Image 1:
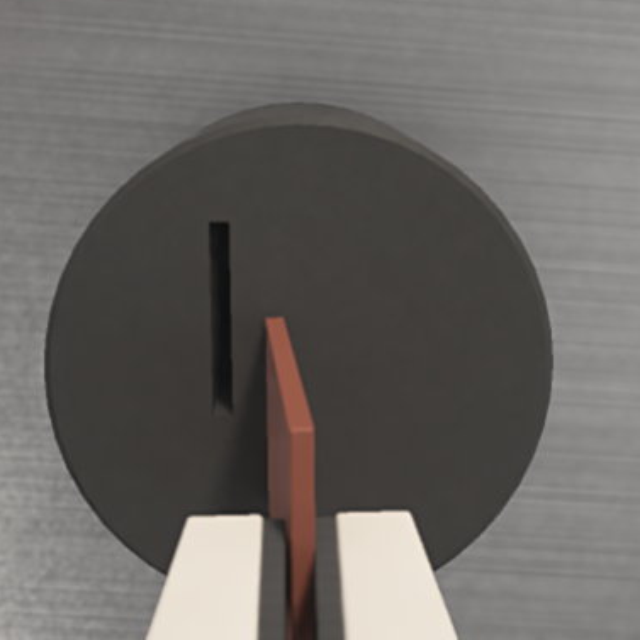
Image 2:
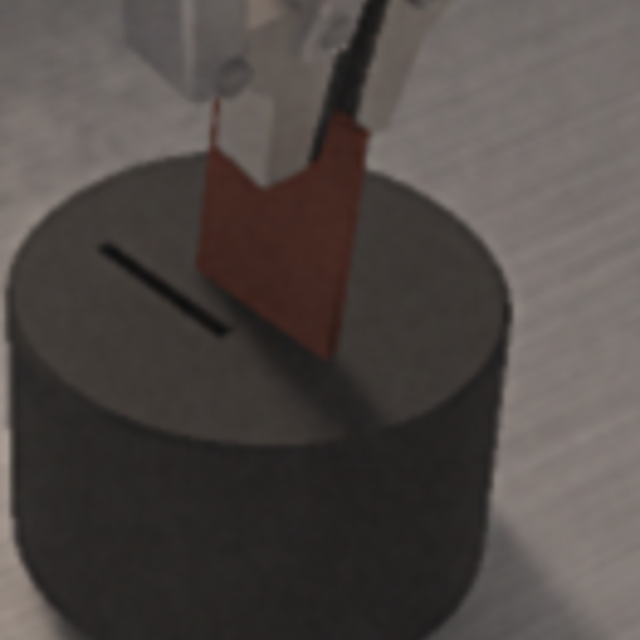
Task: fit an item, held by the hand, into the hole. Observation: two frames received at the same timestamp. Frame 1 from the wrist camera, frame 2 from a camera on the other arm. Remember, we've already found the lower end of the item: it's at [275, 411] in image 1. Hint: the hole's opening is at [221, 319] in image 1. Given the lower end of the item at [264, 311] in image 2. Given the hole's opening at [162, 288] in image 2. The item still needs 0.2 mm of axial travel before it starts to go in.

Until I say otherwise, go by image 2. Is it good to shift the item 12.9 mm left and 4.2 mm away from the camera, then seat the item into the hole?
No. Tilt the item's rear end 4° left and 4° towards the camera, pivoting on its leading end. Then make that move, and push it straight in.
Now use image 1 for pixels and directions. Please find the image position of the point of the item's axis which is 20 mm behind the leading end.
[290, 493]
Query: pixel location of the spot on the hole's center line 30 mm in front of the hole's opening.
[191, 423]
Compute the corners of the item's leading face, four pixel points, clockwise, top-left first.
[265, 317], [282, 317], [285, 503], [268, 504]
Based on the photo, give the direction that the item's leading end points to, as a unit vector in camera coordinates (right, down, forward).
[-0.12, -0.07, 0.99]
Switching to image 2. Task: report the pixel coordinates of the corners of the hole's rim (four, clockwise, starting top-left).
[94, 248], [109, 241], [234, 331], [219, 339]
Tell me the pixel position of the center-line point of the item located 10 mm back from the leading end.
[273, 244]
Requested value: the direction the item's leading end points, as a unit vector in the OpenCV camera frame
[-0.05, 0.86, 0.51]
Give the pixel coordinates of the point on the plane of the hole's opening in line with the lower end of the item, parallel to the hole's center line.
[264, 313]
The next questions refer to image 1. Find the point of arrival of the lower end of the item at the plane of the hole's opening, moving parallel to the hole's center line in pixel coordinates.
[275, 410]
